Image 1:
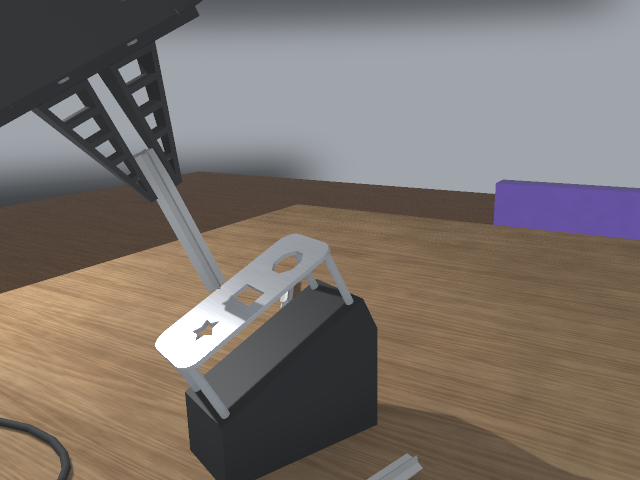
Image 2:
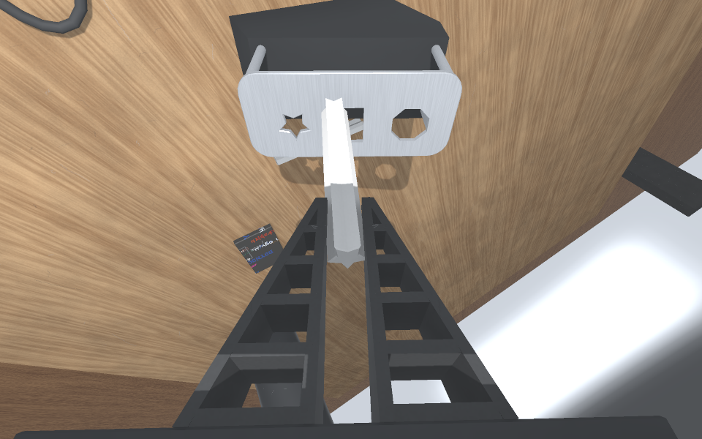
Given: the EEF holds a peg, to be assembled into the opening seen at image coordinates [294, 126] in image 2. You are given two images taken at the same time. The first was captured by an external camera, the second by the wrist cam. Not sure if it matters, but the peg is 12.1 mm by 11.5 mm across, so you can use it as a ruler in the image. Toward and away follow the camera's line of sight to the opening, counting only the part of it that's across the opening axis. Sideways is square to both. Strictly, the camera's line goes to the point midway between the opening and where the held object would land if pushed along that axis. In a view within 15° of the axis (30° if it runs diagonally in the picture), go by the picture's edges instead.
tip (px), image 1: [215, 286]
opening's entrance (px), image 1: [205, 329]
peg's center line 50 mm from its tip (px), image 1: [174, 211]
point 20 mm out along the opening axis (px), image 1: [186, 302]
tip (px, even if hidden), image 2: [334, 107]
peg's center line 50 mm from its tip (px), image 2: [340, 179]
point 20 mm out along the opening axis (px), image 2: [290, 149]
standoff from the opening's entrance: 8.4 mm
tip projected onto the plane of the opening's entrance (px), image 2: [334, 98]
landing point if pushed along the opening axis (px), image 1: [223, 297]

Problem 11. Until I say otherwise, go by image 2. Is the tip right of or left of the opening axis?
right

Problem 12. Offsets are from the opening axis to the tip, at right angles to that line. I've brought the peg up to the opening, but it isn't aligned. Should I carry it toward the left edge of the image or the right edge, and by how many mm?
The left edge, 18.2 mm

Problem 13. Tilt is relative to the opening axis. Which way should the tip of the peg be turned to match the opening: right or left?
Right

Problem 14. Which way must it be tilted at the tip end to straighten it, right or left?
right

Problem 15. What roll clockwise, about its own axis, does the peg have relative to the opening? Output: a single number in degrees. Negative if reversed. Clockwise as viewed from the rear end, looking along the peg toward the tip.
0.0

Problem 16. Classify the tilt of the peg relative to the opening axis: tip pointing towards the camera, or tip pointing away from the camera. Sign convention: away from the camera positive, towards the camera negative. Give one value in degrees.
0.8

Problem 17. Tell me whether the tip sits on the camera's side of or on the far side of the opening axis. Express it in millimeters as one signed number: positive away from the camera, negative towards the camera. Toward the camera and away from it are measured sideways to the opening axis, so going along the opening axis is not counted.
-18.4

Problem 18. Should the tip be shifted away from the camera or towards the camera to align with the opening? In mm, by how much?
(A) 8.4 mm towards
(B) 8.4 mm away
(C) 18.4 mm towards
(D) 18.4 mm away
D

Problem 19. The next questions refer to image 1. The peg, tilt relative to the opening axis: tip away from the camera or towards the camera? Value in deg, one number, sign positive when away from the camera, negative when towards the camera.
-0.9

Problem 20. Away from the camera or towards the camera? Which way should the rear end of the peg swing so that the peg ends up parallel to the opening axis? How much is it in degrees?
towards, 0.9°
